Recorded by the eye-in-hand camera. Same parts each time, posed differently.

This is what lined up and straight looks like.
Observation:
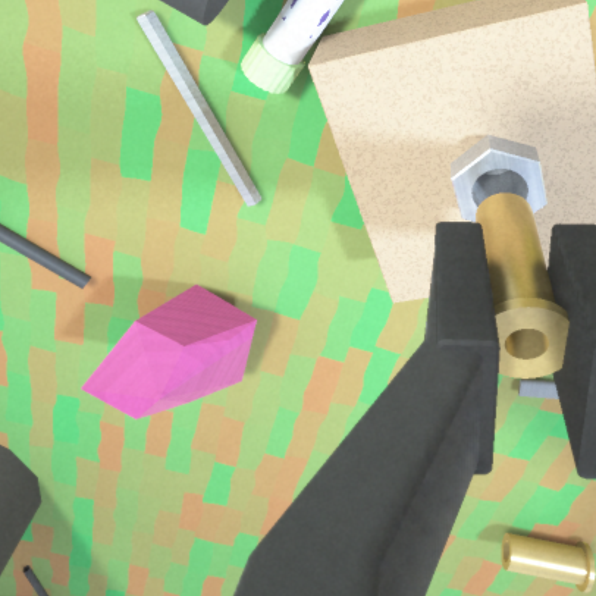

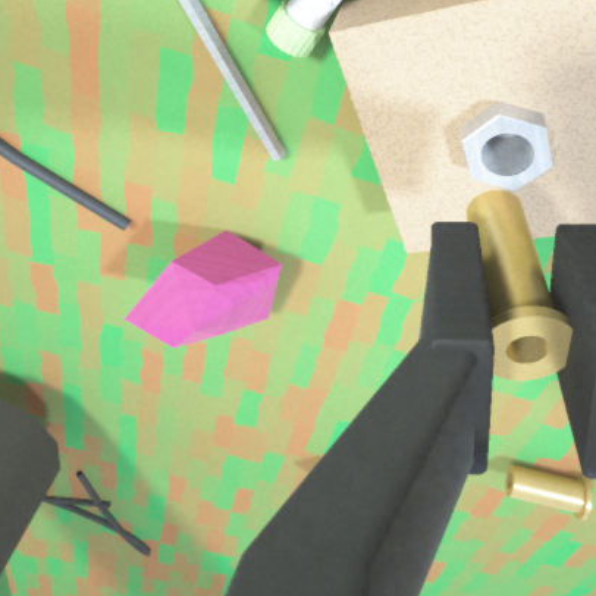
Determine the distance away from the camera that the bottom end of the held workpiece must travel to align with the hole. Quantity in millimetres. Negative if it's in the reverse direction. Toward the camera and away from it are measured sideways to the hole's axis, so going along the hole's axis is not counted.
0
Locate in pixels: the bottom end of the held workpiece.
[494, 212]
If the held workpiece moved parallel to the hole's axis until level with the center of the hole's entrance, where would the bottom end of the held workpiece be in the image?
[491, 156]

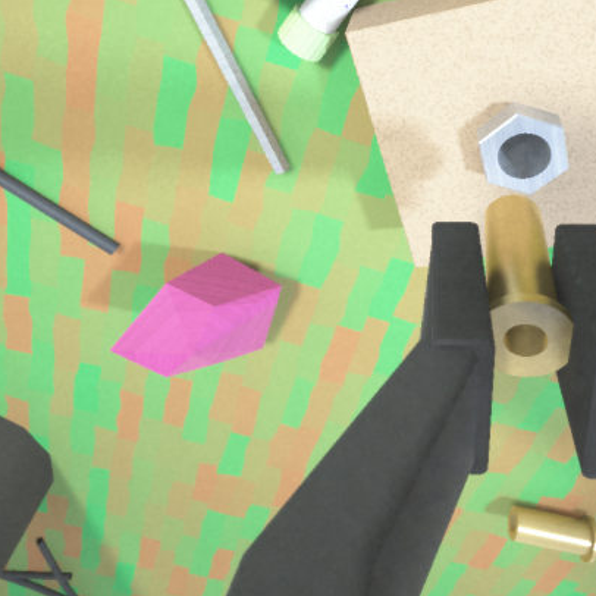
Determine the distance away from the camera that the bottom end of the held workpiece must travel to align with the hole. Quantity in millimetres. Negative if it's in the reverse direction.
-3
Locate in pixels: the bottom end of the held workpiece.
[512, 218]
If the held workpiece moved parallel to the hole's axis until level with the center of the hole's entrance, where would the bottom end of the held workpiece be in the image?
[503, 170]

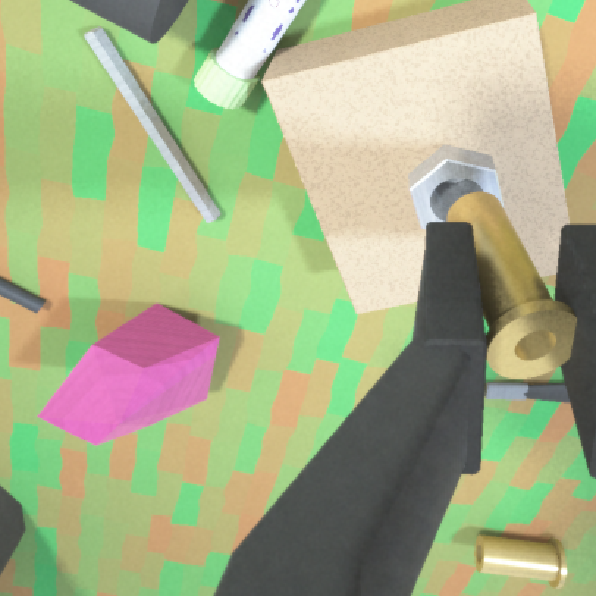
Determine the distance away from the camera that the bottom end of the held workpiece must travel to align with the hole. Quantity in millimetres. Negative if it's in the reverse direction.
3
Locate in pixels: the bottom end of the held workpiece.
[474, 214]
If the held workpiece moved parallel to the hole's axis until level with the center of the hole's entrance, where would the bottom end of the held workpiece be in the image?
[469, 190]

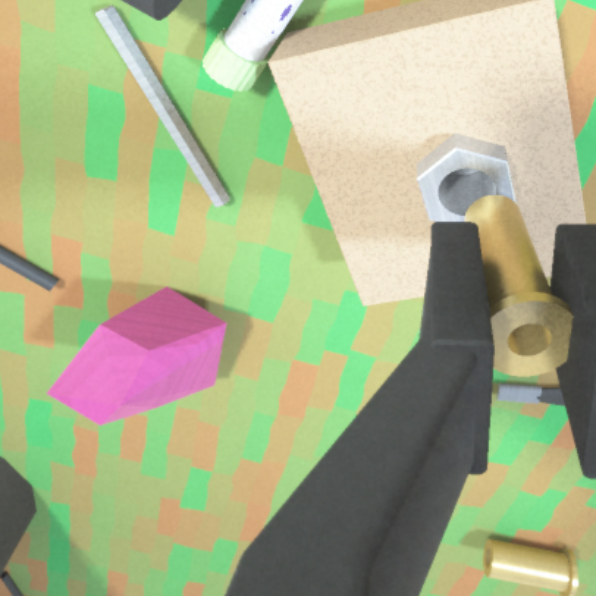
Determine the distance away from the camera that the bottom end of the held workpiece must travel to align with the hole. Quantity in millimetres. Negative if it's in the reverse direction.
-4
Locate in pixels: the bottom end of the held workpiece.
[492, 218]
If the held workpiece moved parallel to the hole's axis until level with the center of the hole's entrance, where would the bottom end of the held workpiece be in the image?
[490, 204]

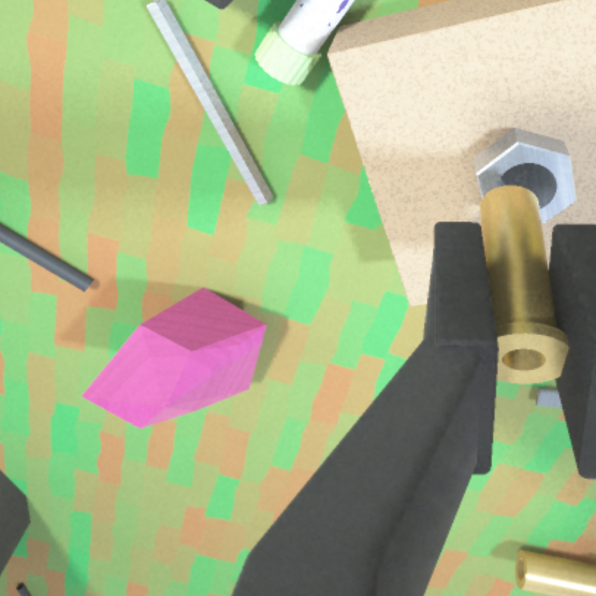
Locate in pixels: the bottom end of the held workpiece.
[509, 205]
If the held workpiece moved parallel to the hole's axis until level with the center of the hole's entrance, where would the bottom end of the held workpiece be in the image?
[506, 191]

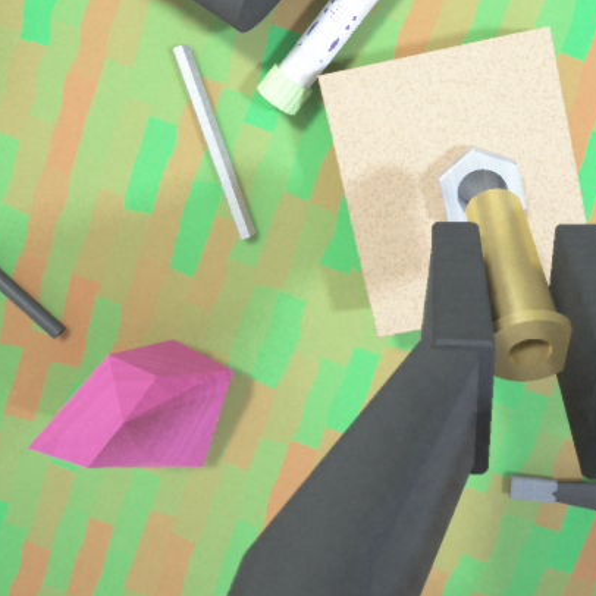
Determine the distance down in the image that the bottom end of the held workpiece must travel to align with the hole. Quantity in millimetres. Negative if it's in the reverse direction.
2
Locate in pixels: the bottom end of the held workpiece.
[493, 210]
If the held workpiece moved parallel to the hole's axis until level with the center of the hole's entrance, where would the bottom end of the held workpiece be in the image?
[483, 187]

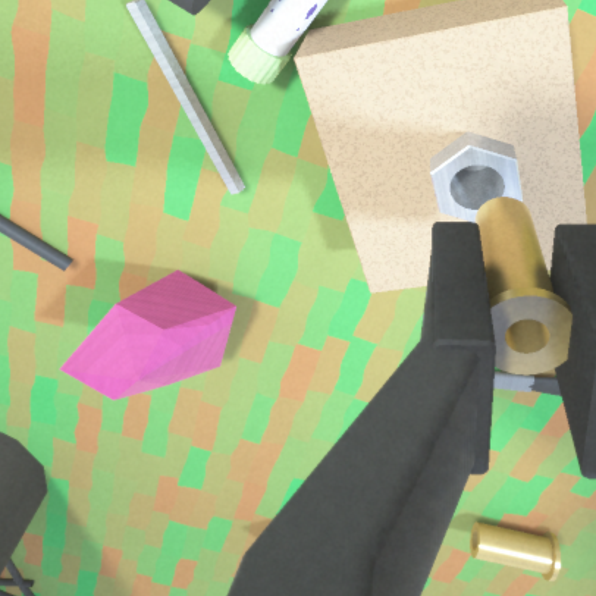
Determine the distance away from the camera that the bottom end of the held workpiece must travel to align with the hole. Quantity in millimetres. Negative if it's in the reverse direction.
-1
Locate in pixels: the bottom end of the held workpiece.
[503, 221]
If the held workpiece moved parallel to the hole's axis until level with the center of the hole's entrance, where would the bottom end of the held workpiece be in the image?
[497, 189]
